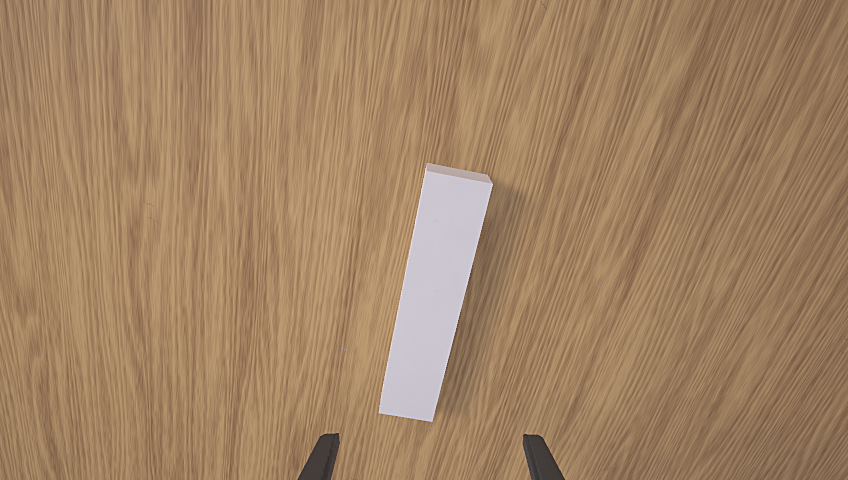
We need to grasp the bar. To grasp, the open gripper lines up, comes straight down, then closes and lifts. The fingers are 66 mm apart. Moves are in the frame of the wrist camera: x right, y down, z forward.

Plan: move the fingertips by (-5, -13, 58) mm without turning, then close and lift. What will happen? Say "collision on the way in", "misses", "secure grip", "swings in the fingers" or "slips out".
misses

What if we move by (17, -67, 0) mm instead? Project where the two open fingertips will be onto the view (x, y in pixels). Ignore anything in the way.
(387, 252) and (571, 252)

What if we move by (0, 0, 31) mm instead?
(354, 404) and (507, 405)
